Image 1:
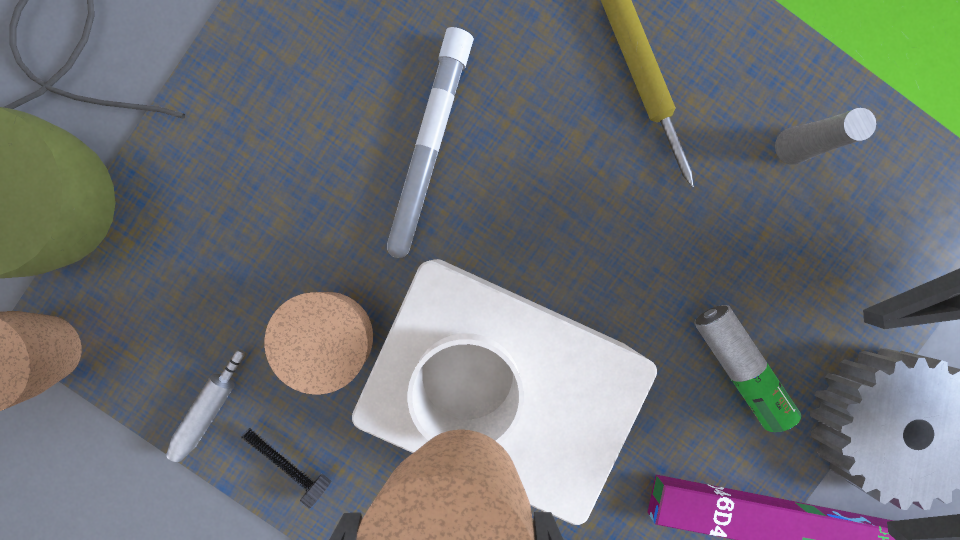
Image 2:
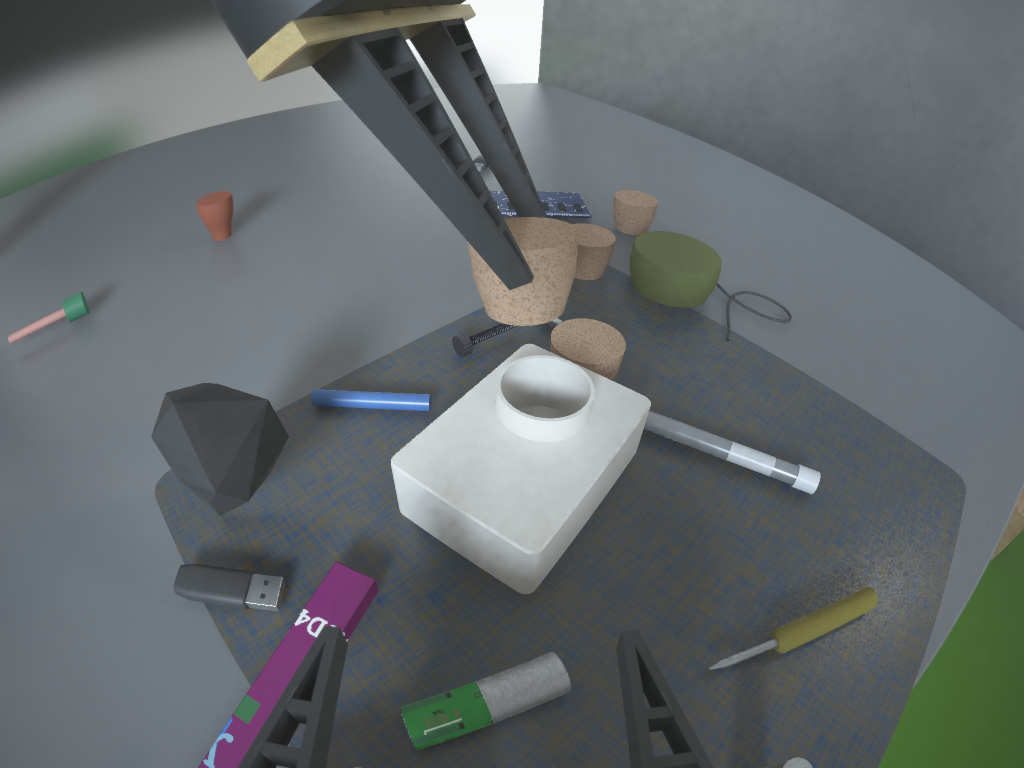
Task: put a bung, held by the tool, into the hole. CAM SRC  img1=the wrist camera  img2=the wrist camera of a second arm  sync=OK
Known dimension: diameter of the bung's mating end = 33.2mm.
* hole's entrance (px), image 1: (465, 397)
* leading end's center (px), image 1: (464, 479)
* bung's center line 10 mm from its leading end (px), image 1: (458, 505)
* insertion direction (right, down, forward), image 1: [-0.01, -0.04, 1.00]
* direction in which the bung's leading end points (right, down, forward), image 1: [0.11, -0.15, 0.98]
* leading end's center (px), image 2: (525, 307)
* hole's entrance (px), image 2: (545, 386)
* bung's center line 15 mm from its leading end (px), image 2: (523, 265)
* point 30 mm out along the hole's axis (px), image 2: (553, 319)
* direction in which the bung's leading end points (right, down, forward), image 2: [0.04, 0.83, 0.55]
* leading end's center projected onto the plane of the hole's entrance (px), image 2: (519, 382)
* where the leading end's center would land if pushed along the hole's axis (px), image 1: (467, 427)
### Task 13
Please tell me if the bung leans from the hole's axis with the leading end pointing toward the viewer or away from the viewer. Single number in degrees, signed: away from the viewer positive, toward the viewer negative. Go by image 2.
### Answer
-7.3
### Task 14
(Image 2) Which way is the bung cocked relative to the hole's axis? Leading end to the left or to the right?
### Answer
right
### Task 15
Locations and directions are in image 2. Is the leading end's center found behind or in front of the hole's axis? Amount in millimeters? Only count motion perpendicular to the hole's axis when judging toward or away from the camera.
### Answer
0.4 mm behind
